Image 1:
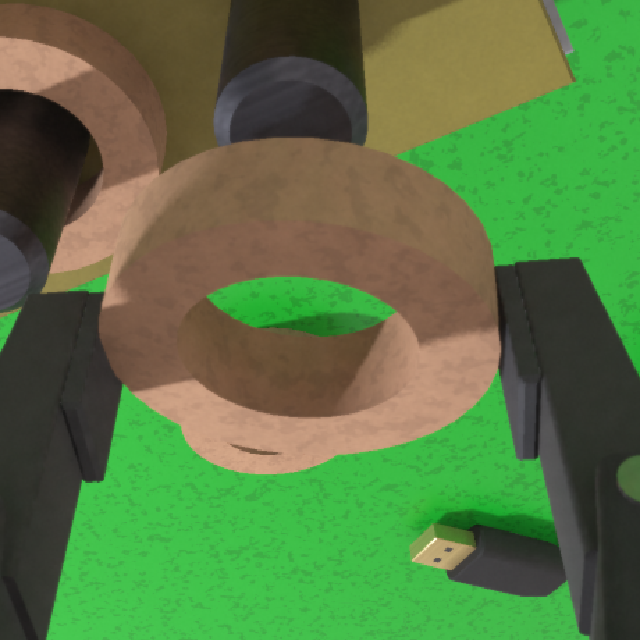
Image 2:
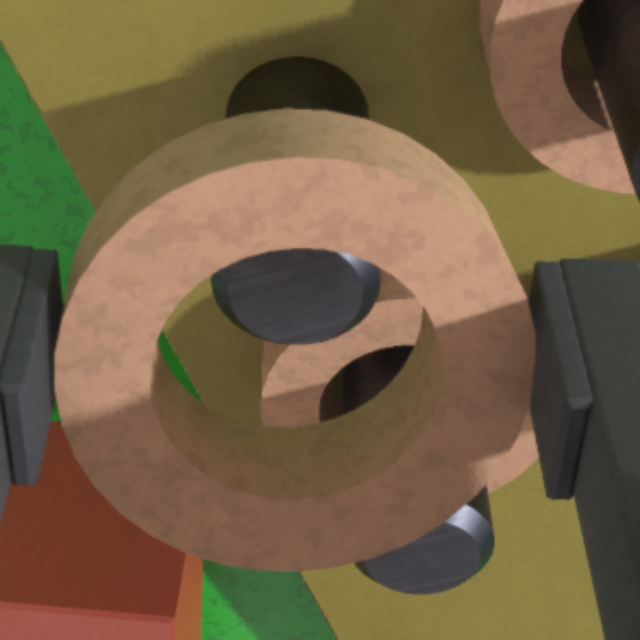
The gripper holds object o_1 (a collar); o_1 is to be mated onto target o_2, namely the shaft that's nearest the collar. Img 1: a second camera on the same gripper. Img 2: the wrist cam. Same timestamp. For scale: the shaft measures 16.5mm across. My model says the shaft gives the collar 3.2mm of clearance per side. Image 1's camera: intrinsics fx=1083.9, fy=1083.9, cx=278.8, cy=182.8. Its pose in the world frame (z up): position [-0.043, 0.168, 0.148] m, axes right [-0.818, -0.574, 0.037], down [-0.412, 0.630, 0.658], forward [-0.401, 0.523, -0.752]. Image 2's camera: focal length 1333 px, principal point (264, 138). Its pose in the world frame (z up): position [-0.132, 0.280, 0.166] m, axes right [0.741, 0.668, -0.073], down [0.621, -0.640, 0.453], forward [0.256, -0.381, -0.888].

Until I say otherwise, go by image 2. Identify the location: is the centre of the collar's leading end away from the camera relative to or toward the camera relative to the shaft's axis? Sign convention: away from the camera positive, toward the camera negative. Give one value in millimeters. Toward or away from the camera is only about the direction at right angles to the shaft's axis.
-8.5
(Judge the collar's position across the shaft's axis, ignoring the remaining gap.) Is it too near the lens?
Yes
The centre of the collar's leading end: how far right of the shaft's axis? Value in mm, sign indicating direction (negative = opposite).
-0.6
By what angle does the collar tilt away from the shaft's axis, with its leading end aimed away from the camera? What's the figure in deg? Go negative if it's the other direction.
12
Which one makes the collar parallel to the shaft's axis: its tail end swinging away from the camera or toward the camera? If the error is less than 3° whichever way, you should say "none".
away
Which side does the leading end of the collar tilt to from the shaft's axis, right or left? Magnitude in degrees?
left, 4°
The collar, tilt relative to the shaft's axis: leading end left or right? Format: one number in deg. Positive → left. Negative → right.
4
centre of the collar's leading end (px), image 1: (303, 270)
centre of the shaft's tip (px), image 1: (290, 134)
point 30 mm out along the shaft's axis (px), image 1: (284, 325)
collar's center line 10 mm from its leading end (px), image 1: (297, 352)
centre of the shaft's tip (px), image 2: (295, 294)
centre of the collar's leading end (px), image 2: (288, 314)
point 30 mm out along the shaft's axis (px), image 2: (293, 549)
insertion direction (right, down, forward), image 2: [0.03, -0.56, 0.83]
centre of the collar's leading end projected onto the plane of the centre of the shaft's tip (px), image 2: (290, 224)
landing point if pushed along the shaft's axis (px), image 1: (304, 199)
